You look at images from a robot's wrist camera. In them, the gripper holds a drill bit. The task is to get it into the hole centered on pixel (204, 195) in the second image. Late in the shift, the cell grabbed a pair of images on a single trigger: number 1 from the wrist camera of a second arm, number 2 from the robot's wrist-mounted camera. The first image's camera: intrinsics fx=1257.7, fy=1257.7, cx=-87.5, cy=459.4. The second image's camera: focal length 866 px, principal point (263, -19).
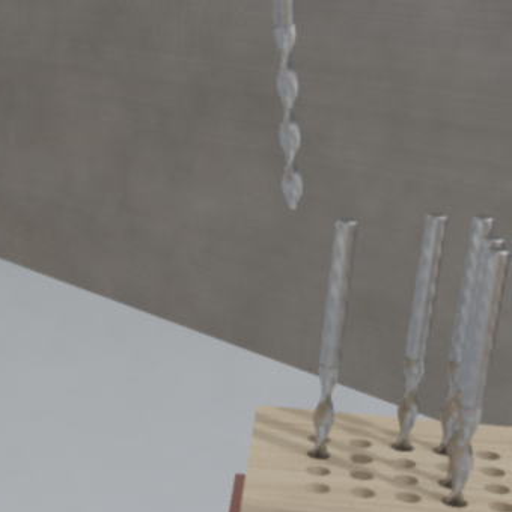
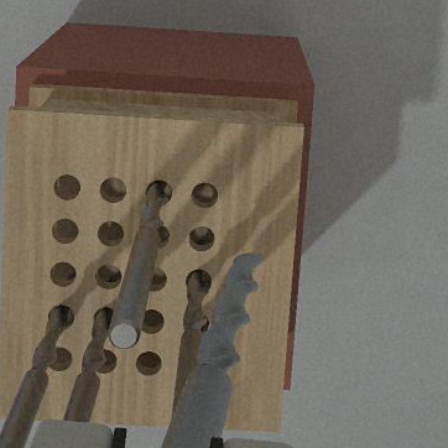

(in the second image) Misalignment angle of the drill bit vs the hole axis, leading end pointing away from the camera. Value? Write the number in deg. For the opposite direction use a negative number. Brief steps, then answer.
Leading end at (249, 260)
30 mm back along its center line: (216, 363)
If it were straight, that would be at (253, 412)
The difference has a component of 45.4 px towards the camera
At about 10.7 px/mm, that's 45.4 / 10.7 = 4.2 mm
Its back end leans asin(4.2 / 30) = 8° that way, so its leading end points away from the camera
Answer: 8
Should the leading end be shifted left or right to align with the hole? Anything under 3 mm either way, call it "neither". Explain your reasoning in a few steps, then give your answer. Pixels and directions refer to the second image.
Leading end at (249, 260), hole at (204, 195)
Gap along the axis ≈ 46.3 mm
Pushed straight in, it lands at (245, 142)
Its miss has a component of 38.8 px right
Scale that way ≈ 5.71 px/mm
Offset = 38.8 / 5.71 = 6.8 mm
Answer: Left
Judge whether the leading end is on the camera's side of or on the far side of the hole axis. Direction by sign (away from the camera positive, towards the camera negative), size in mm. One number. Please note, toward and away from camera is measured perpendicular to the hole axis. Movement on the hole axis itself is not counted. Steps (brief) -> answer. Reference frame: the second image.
The second image: leading end at (249, 260), hole at (204, 195)
The first image: leading end at (293, 205), hole at (319, 439)
Let g be the gap along the axis, d the offset away from the second image's camera, and s the offset to the right in the second image
s ≈ 6.8 mm
In the second image it looks 7.1 mm out along the axis: 0.36 g + 0.93 d - 0.06 s = 7.1
In the first image it looks 45.2 mm out along the axis: 0.93 g + 0.02 d + 0.38 s = 45.2
Solving: g = 46.0 mm, d = -9.7 mm
Answer: -9.7
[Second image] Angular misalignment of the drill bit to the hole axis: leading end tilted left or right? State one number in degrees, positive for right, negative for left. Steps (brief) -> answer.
Leading end at (249, 260)
30 mm back along its center line: (216, 363)
If it were straight, that would be at (253, 412)
The difference has a component of 38.7 px left
At about 11.45 px/mm, that's 38.7 / 11.45 = 3.4 mm
Its back end leans asin(3.4 / 30) = 7° that way, so its leading end points right
Answer: 7
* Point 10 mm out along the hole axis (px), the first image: (324, 394)
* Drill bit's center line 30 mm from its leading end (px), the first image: (285, 51)
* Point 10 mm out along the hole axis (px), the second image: (202, 217)
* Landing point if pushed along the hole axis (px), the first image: (270, 423)
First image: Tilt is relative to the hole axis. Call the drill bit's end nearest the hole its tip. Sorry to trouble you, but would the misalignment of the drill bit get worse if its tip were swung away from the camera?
Yes
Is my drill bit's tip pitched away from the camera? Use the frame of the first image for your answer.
Yes.
